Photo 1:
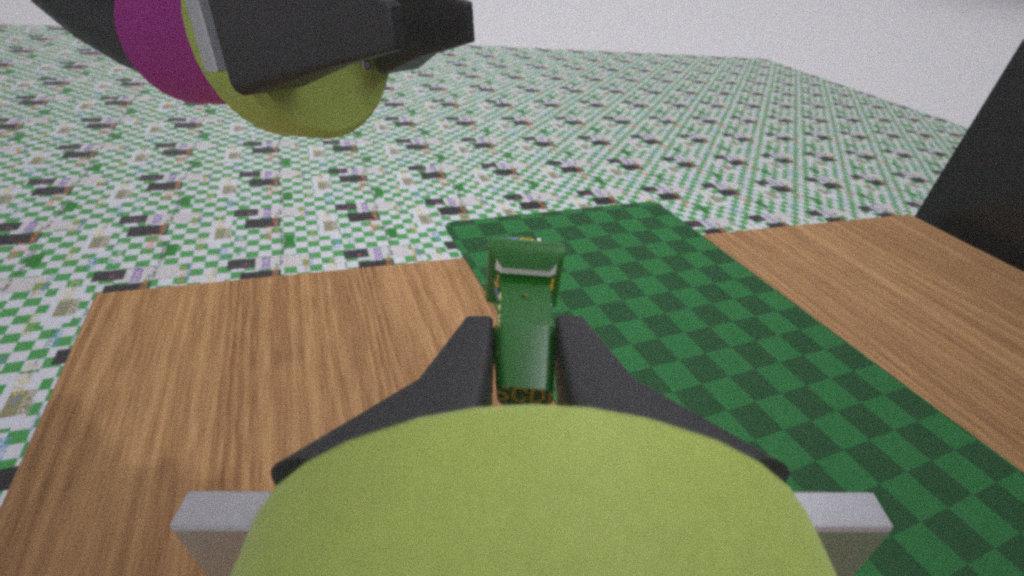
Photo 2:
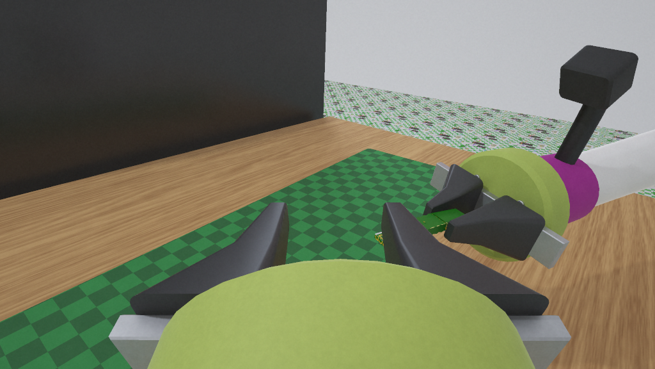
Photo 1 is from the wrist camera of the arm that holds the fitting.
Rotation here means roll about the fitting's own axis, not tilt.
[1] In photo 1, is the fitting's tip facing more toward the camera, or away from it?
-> Away
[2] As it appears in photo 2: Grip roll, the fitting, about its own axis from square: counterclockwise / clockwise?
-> Counterclockwise
